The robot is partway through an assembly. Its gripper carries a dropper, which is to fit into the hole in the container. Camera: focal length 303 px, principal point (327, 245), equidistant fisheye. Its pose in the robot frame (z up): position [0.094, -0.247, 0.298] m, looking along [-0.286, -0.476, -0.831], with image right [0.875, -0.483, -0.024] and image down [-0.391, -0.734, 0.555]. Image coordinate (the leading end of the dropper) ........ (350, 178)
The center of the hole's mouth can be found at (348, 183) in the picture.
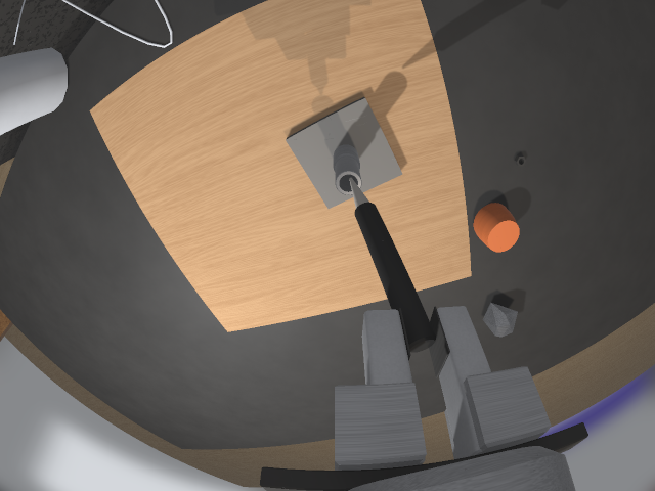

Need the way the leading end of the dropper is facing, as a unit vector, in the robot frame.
[-0.09, 0.29, -0.95]
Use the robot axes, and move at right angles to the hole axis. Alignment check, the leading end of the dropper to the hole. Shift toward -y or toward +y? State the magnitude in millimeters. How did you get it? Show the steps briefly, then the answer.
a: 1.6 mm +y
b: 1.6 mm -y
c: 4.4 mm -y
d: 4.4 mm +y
Move to the right ≈ -1.6 mm, along [0.93, -0.36, 0.00]
Move away from the viewer ≈ 5.3 mm, along [-0.36, -0.93, 0.00]
y: -1.6 × -0.36 + 5.3 × -0.93 = -4.4 mm
Final answer: c
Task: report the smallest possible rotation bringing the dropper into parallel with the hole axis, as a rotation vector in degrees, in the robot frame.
[-17, -5, 0]
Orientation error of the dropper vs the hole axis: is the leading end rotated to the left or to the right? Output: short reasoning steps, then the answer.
Leading end at (350, 178)
50 mm back along its center line: (376, 235)
If it were straight, that would be at (355, 218)
The difference has a component of 19.7 px to the right
At about 2.1 px/mm, that's 19.7 / 2.1 = 9.4 mm
Its rear end leans asin(9.4 / 50) = 11° that way, so its leading end points to the left
Final answer: left
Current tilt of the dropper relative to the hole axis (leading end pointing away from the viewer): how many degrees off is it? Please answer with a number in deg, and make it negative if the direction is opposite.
-14
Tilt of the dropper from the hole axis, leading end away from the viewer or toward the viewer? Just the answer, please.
toward
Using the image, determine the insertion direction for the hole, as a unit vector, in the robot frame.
[0.00, 0.00, -1.00]
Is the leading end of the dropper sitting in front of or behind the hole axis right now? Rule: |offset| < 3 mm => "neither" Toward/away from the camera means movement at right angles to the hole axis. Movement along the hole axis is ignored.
in front
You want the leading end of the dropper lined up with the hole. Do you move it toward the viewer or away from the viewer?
away
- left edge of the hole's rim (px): (339, 184)
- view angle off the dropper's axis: 37°
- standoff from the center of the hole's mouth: 6.4 mm
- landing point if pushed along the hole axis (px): (350, 175)
